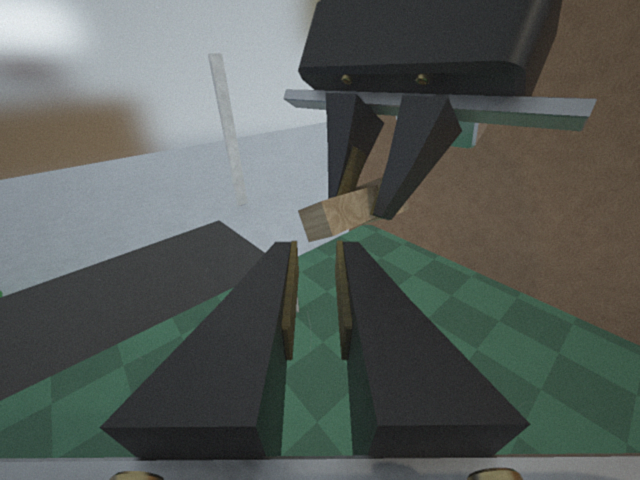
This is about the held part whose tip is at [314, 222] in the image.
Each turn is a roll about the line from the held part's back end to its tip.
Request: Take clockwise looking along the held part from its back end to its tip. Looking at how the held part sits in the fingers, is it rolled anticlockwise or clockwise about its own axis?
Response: Clockwise
